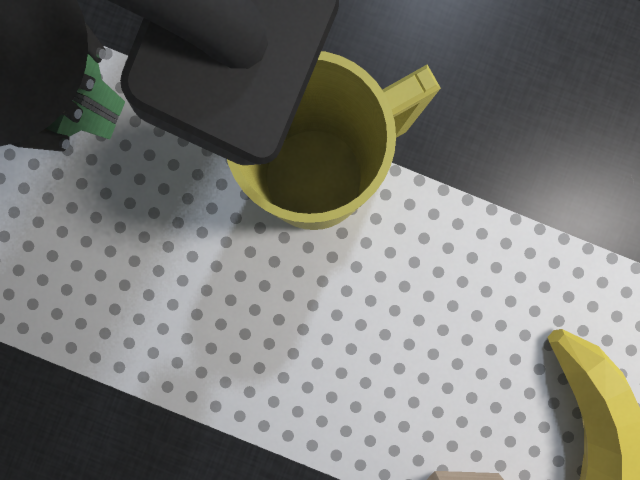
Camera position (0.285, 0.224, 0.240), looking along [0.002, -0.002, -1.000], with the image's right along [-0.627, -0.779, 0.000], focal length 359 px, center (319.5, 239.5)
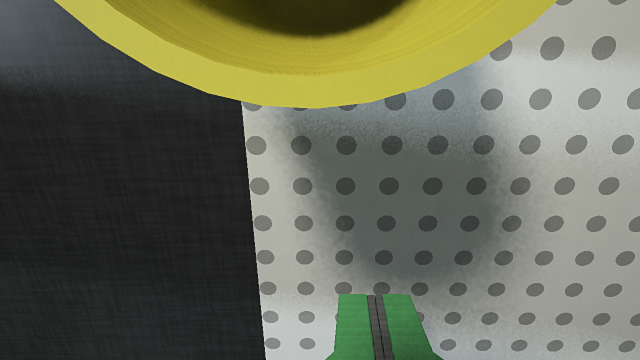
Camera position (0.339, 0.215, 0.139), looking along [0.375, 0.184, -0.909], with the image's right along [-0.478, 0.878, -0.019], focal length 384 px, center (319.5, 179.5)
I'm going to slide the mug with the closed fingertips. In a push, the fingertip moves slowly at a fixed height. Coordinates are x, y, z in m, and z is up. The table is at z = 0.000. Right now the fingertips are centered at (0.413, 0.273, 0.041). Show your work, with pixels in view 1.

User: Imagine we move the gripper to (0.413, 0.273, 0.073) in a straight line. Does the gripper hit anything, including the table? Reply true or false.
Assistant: Path of the gripper's tip: (105, 115) to (64, 91)
Height above the table: 0.041 m to 0.073 m
Nothing is in the way.
Answer: false
